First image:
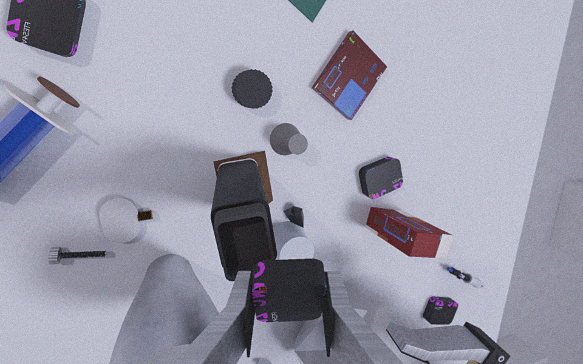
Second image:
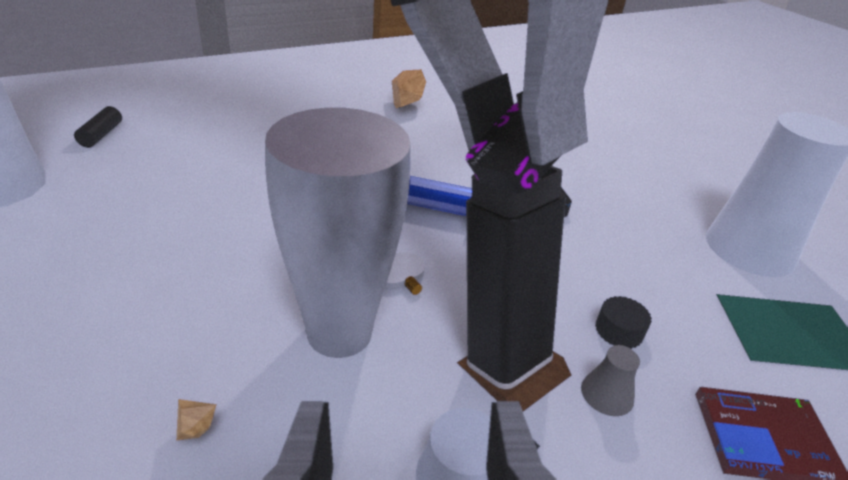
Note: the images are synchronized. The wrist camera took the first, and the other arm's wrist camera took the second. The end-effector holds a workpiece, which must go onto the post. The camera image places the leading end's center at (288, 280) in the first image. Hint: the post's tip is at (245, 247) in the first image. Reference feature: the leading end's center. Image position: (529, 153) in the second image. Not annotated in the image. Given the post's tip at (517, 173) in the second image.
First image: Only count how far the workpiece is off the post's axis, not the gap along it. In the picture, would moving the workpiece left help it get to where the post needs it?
Yes
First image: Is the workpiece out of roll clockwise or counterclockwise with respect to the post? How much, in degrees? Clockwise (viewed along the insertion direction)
clockwise, 5°
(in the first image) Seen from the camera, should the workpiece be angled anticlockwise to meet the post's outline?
Yes
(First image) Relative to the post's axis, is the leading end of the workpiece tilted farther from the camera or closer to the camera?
closer
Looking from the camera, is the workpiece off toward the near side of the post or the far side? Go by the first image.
Far side
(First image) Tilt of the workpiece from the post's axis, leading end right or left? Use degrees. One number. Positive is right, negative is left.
10
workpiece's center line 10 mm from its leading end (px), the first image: (289, 300)
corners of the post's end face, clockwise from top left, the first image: (211, 220), (266, 210), (276, 271), (226, 283)
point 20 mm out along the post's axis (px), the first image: (247, 268)
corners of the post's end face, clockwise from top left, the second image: (467, 176), (521, 155), (566, 170), (511, 193)
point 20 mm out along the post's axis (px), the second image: (518, 130)
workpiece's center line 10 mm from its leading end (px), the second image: (519, 135)
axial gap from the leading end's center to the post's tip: 17 mm
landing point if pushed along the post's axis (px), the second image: (527, 192)
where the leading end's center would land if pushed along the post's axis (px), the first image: (282, 261)
